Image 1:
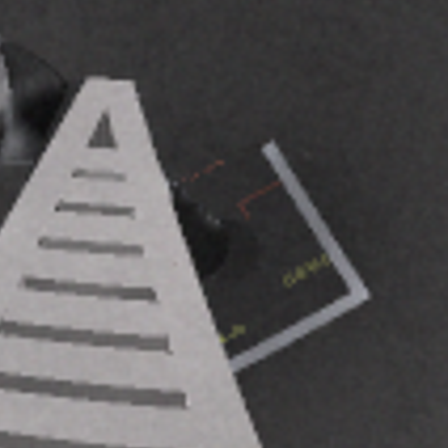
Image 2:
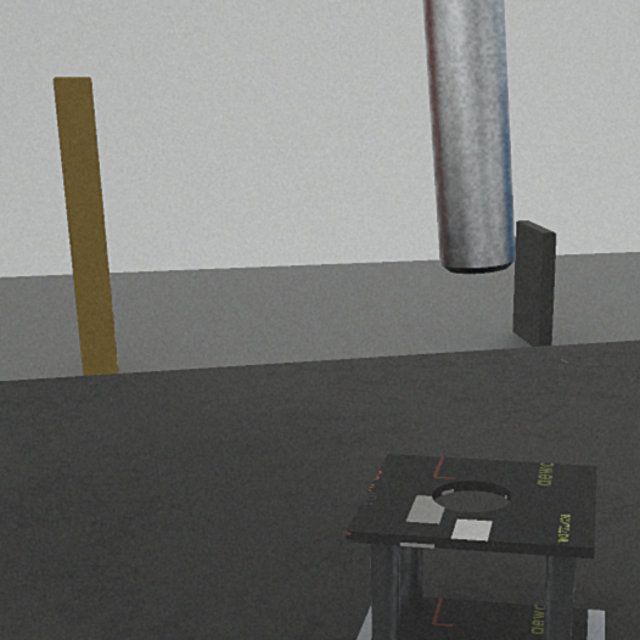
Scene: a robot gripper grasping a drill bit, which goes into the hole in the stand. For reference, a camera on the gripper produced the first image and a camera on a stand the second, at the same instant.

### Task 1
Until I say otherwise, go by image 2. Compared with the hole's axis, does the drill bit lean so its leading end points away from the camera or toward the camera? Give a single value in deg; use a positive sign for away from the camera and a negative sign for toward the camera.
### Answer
-1
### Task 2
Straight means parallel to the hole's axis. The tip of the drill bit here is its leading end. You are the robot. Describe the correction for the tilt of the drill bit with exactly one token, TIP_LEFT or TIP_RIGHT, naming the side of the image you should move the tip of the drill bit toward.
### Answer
TIP_LEFT
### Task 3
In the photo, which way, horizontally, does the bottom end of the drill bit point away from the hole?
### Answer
Right
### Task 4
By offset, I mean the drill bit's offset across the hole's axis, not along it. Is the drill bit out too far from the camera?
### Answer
No
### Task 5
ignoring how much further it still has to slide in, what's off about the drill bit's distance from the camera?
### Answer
it's too close
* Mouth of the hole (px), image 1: [227, 250]
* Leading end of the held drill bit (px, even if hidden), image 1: [195, 246]
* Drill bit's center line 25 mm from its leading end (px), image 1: [168, 228]
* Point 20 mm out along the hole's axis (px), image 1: [215, 246]
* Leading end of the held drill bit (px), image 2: [478, 268]
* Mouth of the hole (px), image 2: [472, 495]
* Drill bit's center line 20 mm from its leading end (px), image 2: [471, 146]
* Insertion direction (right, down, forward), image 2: [-0.02, 0.94, 0.33]
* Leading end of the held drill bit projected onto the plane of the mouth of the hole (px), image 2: [473, 498]
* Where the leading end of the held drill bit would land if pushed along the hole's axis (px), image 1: [223, 254]
